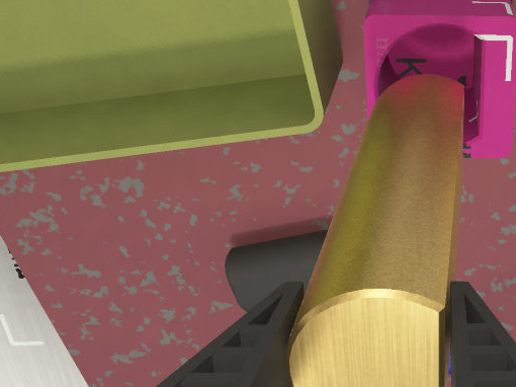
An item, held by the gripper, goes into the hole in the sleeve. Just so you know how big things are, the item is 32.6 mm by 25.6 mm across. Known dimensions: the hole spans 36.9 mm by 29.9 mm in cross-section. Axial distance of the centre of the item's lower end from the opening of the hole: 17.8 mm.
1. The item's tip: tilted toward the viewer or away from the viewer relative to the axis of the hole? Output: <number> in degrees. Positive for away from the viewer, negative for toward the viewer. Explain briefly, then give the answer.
Tip at (429, 130)
50 mm back along its center line: (412, 227)
If it were straight, that would be at (427, 223)
The difference has a component of 3.7 px away from the viewer
At about 4.07 px/mm, that's 3.7 / 4.07 = 0.9 mm
Its rear end leans asin(0.9 / 50) = 1° that way, so its tip points toward the viewer
Answer: -1
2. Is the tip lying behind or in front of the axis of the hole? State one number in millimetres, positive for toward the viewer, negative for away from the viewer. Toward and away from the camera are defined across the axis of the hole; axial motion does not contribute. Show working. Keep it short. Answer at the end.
Tip at (429, 130), hole at (441, 90)
Gap along the axis ≈ 17.8 mm
Pushed straight in, it lands at (429, 106)
Its miss has a component of 16.0 px away from the viewer
Scale that way ≈ 3.25 px/mm
Offset = 16.0 / 3.25 = 4.9 mm
Answer: -4.9
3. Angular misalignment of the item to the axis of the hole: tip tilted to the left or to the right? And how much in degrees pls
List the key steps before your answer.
Tip at (429, 130)
50 mm back along its center line: (412, 227)
If it were straight, that would be at (427, 223)
The difference has a component of 15.1 px to the left
At about 4.73 px/mm, that's 15.1 / 4.73 = 3.2 mm
Its rear end leans asin(3.2 / 50) = 4° that way, so its tip points to the right
Answer: right, 4°
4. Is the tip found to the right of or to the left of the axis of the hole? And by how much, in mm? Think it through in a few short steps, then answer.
Tip at (429, 130), hole at (441, 90)
Gap along the axis ≈ 17.8 mm
Pushed straight in, it lands at (429, 106)
Its miss has a component of 11.4 px to the left
Scale that way ≈ 3.44 px/mm
Offset = 11.4 / 3.44 = 3.3 mm
Answer: left, 3.3 mm
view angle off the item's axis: 25°
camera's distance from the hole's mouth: 21.4 cm
